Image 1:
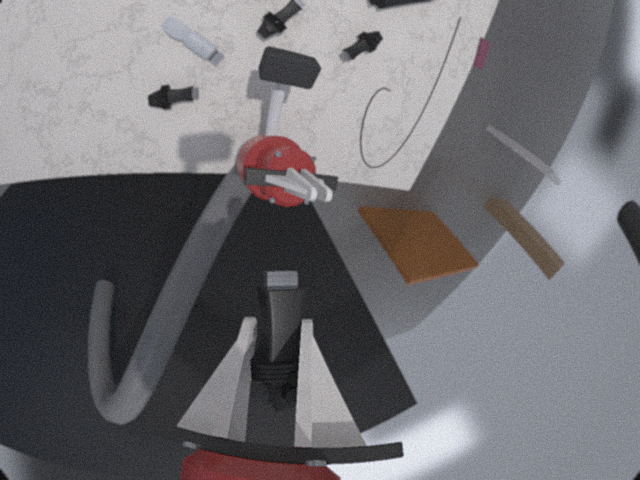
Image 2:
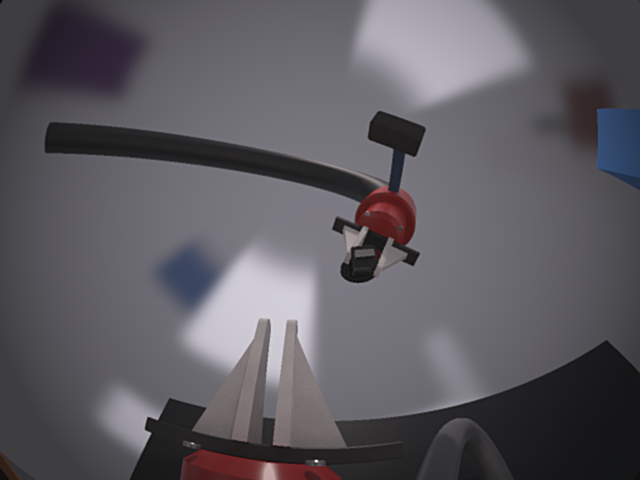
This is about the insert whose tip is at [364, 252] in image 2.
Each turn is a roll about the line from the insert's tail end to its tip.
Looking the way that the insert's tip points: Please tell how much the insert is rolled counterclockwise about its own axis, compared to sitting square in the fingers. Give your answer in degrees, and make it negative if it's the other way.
-31
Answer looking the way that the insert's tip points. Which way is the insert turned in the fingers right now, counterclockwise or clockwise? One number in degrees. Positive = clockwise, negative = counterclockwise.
31
